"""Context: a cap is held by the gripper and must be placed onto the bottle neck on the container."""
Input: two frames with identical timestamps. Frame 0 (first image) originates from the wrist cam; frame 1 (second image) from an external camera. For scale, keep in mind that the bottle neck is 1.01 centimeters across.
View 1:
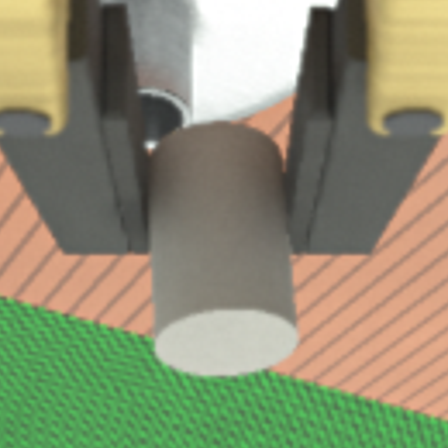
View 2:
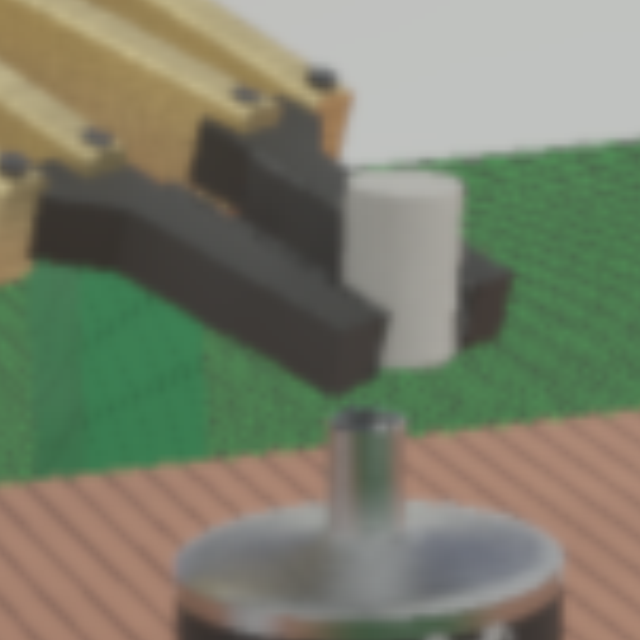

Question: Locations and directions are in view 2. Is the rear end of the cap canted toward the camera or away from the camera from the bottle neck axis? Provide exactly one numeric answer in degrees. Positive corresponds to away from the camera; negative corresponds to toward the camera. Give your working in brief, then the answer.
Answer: If it were straight, the cap would be seen about 75° from end-on
It's seen about 75° from end-on
Its rear end leans 75 - 75 = 0°
Answer: 0
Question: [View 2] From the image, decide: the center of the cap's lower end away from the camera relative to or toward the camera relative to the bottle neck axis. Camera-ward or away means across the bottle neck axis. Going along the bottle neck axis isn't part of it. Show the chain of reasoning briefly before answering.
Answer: View 2: leading end at (395, 354), bottle neck at (365, 419)
View 1: leading end at (214, 160), bottle neck at (145, 119)
Let g be the gap along the axis, d the offset away from view 2's camera, and s the offset to the right in view 2
s ≈ 3.9 mm
In view 2 it looks 8.0 mm out along the axis: 0.96 g + 0.27 d = 8.0
In view 1 it looks 7.2 mm across the axis (right is positive): 0.72 d + 0.7 s = 7.2
Solving: g = 6.6 mm, d = 6.2 mm
Answer: away
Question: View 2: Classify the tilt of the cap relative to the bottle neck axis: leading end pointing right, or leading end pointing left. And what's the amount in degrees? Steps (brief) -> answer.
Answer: Leading end at (395, 354)
20 mm back along its center line: (404, 195)
If it were straight, that would be at (393, 195)
The difference has a component of 11.4 px right
At about 8.09 px/mm, that's 11.4 / 8.09 = 1.4 mm
Its rear end leans asin(1.4 / 20) = 4° that way, so its leading end points left
Answer: left, 4°
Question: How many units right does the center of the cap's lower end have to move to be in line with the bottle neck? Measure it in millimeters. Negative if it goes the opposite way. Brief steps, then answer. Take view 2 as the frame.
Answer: Leading end at (395, 354), bottle neck at (365, 419)
Gap along the axis ≈ 6.5 mm
Pushed straight on, it lands at (395, 404)
Its miss has a component of 30.7 px right
Scale that way ≈ 7.97 px/mm
Offset = 30.7 / 7.97 = 3.9 mm
Answer: -3.9
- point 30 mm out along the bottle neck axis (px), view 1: (142, 363)
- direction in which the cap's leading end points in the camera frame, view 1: [-0.06, -0.93, 0.37]
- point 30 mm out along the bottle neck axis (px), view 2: (361, 179)
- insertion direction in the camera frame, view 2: [0.04, 0.90, 0.43]
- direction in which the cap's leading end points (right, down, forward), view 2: [-0.03, 0.90, 0.43]
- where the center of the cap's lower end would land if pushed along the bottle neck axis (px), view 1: (213, 111)
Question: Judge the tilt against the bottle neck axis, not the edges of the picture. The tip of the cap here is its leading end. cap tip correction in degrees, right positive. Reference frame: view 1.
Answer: 3
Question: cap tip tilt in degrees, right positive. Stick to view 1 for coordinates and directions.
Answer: -3
